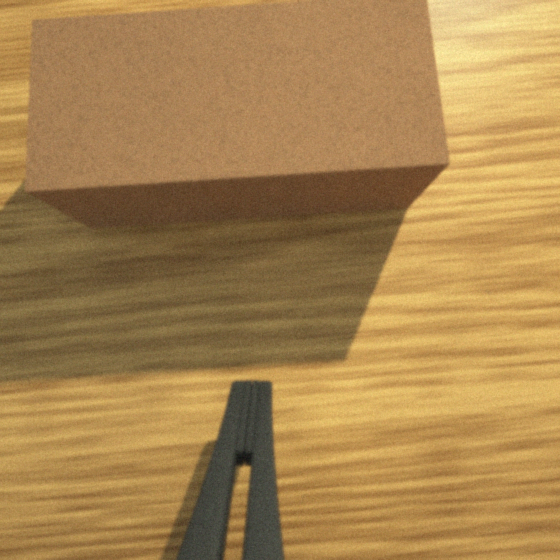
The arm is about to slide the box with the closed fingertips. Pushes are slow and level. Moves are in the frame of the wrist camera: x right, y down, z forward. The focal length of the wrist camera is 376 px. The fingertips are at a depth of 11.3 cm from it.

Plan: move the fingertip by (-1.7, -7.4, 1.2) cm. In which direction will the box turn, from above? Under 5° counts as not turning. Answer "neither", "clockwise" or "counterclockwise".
clockwise

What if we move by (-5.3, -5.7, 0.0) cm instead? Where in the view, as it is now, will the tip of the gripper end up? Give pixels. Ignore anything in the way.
(76, 196)
